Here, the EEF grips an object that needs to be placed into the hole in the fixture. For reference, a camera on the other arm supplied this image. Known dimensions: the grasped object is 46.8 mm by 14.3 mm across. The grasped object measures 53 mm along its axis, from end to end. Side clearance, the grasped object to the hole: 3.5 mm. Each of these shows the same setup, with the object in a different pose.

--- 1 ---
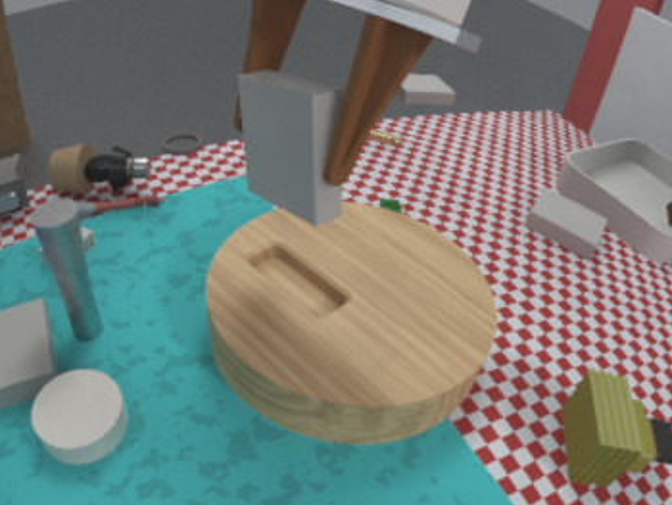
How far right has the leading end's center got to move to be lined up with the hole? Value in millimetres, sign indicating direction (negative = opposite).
4
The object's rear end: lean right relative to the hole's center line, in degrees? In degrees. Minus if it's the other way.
-6
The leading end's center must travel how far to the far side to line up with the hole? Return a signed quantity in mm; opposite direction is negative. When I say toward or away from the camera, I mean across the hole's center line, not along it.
4
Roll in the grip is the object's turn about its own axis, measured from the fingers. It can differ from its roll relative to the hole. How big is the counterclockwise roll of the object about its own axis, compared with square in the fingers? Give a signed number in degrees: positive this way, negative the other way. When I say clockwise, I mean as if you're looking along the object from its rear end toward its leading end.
-3
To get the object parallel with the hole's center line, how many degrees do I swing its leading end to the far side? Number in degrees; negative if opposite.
7
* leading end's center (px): (292, 202)
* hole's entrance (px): (296, 276)
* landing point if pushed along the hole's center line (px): (287, 281)

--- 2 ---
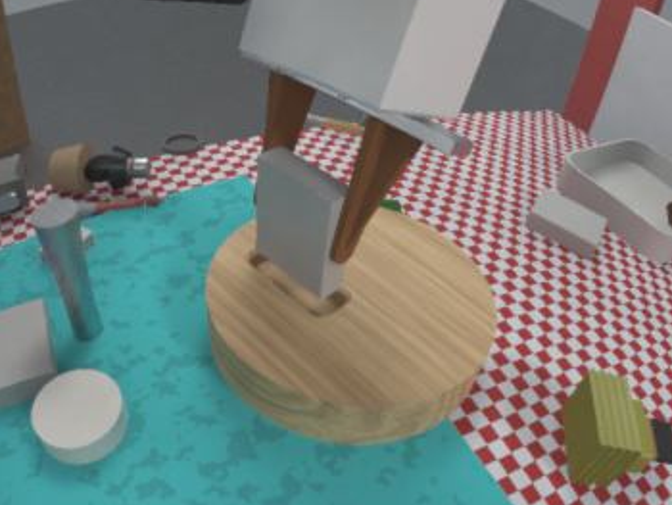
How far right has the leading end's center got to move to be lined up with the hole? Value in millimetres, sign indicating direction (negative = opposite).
0
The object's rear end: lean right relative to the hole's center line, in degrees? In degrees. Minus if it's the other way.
0
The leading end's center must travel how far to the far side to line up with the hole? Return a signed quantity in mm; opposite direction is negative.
0
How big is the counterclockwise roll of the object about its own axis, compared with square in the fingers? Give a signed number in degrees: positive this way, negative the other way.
0
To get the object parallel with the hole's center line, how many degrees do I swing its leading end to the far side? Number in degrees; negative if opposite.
0
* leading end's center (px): (297, 267)
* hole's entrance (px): (296, 276)
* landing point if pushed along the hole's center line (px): (296, 276)

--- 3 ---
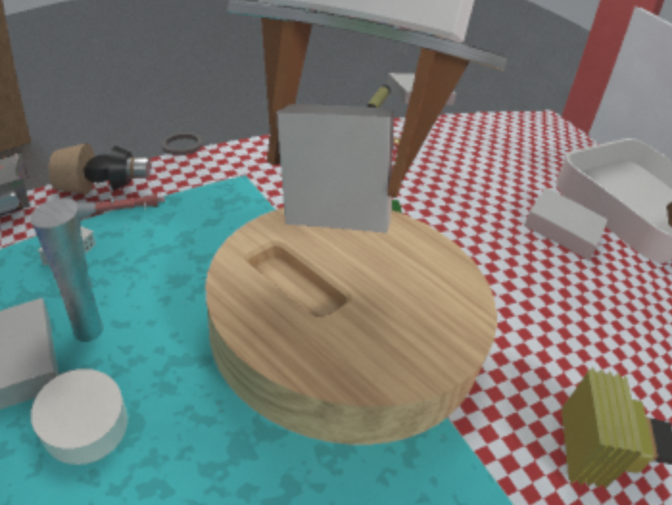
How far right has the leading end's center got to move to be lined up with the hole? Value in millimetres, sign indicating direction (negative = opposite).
-17
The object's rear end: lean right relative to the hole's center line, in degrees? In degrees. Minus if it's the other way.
-8
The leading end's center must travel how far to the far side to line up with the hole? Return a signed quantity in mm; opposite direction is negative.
-7
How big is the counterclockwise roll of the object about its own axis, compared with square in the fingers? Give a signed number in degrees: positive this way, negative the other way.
6
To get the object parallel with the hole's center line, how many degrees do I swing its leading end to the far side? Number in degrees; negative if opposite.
9
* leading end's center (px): (338, 221)
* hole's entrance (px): (296, 276)
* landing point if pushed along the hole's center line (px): (331, 270)

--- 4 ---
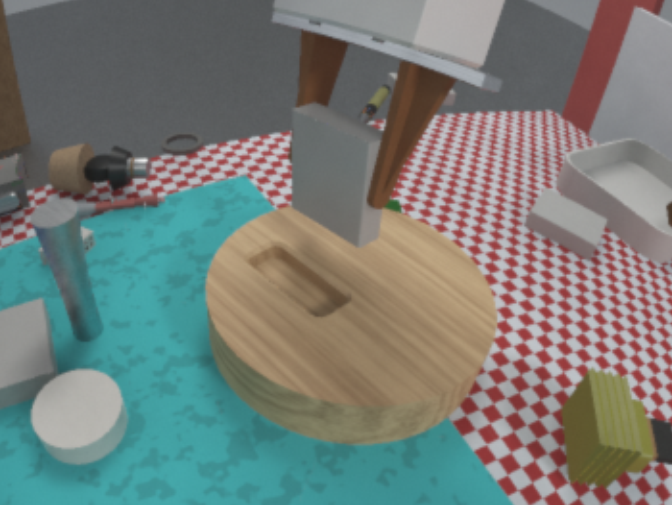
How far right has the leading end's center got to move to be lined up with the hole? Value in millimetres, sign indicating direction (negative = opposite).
-15
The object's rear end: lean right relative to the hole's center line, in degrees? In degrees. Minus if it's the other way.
-3
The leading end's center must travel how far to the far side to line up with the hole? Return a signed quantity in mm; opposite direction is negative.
-19
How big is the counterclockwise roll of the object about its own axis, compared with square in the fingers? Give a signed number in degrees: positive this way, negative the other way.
0
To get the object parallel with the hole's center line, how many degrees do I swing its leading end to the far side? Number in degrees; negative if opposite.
2
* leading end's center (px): (333, 221)
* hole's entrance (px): (296, 276)
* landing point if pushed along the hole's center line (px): (329, 254)

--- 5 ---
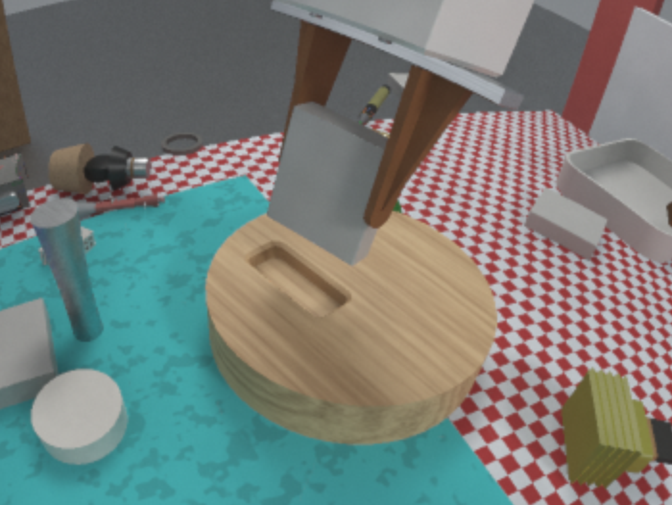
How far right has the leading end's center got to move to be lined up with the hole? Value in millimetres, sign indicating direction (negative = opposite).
-7
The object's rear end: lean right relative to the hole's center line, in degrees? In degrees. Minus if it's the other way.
10
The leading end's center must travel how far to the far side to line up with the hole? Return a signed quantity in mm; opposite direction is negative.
6
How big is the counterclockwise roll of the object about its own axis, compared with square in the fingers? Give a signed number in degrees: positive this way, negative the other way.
14
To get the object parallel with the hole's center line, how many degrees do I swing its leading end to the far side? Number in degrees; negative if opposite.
6
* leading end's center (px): (316, 234)
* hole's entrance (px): (296, 276)
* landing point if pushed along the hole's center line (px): (310, 285)

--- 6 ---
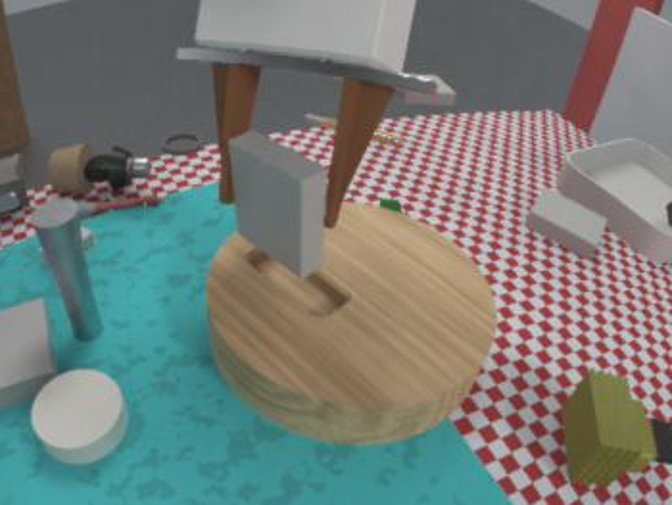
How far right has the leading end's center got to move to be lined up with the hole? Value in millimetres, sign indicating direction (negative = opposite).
9
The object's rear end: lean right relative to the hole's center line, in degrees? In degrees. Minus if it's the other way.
-4
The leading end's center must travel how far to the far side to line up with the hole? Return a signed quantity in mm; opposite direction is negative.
-7
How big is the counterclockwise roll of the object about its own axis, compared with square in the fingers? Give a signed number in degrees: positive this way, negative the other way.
-24
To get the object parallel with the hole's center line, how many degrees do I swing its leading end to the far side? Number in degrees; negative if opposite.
-2
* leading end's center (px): (278, 248)
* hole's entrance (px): (296, 276)
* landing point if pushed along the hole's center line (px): (277, 265)

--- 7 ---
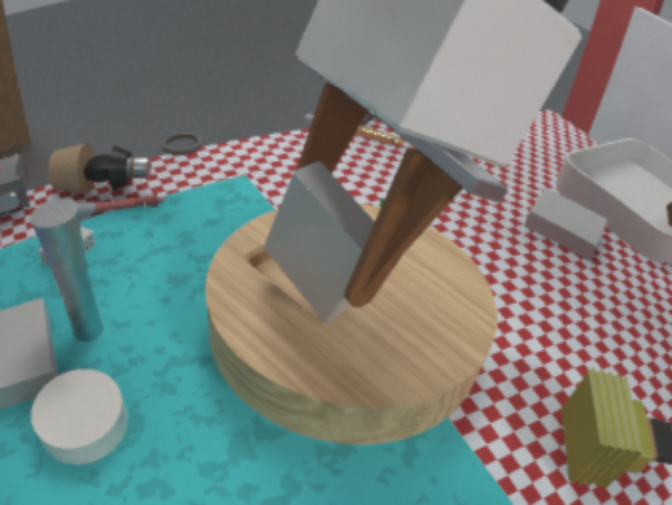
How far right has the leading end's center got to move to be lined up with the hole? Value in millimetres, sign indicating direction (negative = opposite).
-4
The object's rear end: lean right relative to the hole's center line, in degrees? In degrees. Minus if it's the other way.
13
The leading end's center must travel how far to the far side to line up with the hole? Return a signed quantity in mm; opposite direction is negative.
11
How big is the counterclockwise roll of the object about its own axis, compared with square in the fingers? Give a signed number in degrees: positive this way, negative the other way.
19
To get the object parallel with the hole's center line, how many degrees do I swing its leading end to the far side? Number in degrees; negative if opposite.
-15
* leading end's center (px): (304, 277)
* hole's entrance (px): (296, 276)
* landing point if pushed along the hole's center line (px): (303, 292)
